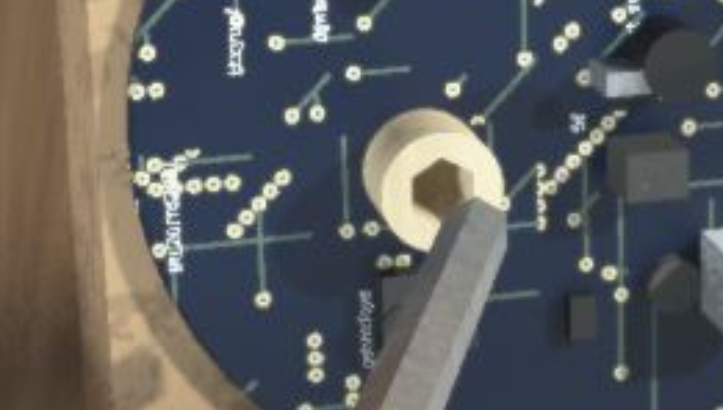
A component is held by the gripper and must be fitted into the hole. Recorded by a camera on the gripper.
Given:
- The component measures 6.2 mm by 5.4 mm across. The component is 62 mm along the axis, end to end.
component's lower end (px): (477, 227)
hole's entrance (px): (442, 192)
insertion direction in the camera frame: [-0.26, -0.25, 0.93]
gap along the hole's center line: 13.3 mm
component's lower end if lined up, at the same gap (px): (477, 235)
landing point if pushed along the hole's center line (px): (442, 185)

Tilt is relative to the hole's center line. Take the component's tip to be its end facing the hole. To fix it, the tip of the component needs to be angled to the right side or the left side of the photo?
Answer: It needs to be angled to the left side.

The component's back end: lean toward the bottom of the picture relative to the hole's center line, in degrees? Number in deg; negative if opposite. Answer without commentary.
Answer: 1

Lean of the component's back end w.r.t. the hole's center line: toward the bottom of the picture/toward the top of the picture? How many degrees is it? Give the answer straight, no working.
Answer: 1° down

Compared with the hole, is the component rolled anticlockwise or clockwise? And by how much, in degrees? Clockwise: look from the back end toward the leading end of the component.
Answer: 0°
